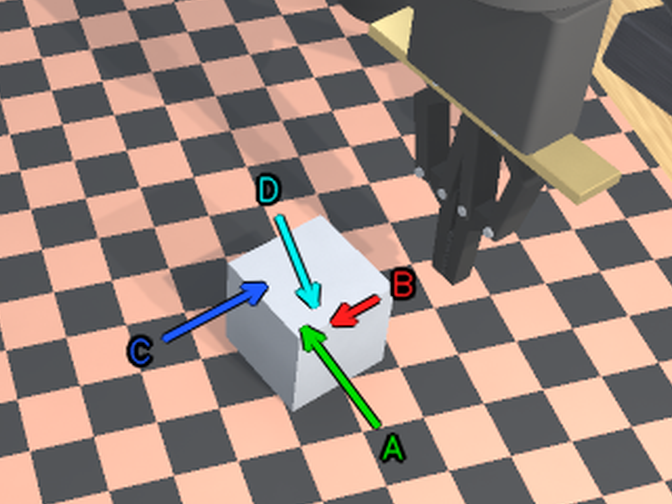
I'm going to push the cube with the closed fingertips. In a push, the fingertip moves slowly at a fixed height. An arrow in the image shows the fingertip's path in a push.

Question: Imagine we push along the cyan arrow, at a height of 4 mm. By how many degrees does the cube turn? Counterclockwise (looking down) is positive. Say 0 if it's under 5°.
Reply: -38
